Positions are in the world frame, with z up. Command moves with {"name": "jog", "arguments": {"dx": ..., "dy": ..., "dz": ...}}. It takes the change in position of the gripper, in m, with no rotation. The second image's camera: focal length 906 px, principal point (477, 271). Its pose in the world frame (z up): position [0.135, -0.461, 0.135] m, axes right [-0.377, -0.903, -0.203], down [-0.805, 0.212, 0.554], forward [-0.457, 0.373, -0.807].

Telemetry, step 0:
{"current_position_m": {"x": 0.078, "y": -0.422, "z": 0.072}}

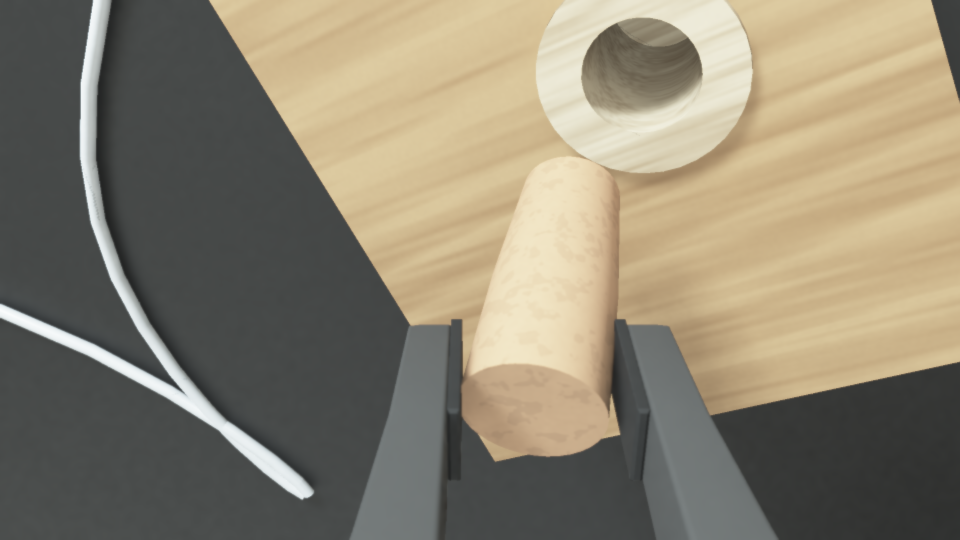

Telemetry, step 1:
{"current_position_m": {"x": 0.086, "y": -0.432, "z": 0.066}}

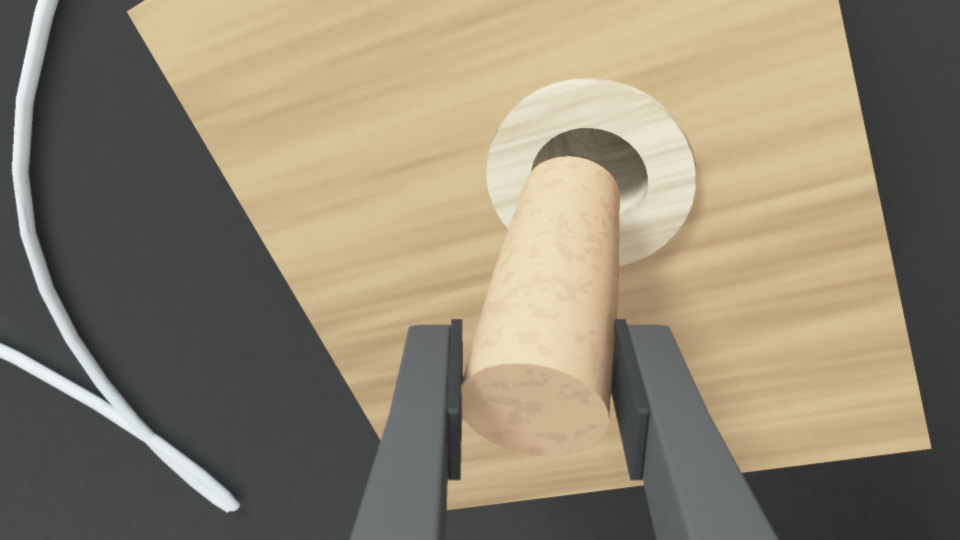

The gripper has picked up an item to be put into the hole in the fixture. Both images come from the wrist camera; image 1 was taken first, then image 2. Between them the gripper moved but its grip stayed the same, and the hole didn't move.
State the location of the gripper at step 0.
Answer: {"x": 0.078, "y": -0.422, "z": 0.072}
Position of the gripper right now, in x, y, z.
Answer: {"x": 0.086, "y": -0.432, "z": 0.066}
